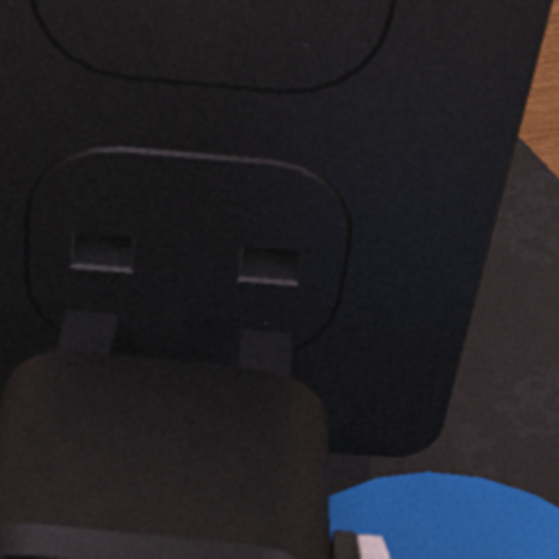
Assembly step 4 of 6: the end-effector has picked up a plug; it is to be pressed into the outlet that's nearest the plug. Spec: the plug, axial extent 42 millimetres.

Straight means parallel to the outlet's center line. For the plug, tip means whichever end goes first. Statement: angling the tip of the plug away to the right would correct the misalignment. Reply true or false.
false

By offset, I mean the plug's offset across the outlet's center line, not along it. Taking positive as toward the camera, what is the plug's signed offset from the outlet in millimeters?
-5.3 mm
